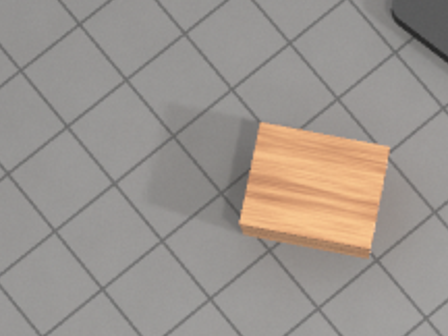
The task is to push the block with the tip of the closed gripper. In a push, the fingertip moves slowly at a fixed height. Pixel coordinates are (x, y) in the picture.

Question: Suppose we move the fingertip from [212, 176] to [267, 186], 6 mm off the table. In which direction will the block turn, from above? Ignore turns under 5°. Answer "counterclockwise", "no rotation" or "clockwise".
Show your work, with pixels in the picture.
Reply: In the picture, it goes mostly right.
The center of mass is at [315, 191].
The push's line passes through the center of mass.
Pushing right, through the center of mass, slides it with almost no turn.
Answer: no rotation
